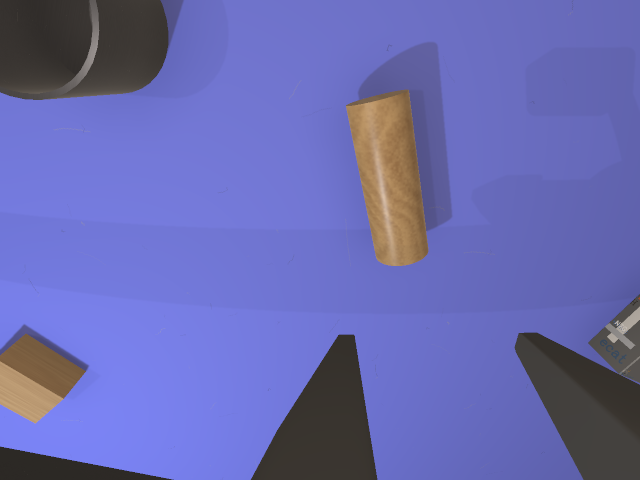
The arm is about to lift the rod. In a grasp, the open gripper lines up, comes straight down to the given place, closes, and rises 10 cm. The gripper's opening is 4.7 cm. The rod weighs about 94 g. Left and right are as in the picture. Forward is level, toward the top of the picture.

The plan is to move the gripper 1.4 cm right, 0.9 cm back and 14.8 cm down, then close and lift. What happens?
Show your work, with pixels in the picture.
Open fingertips: (357, 204) and (424, 202)
Their height above the table: 3.8 cm
Way in: clear.
The fingers overlap it by 0.3 cm from their tips.
They meet a corner or a slope.
That's too steep for friction to hold.
Answer: It slips out of the fingers as they lift.
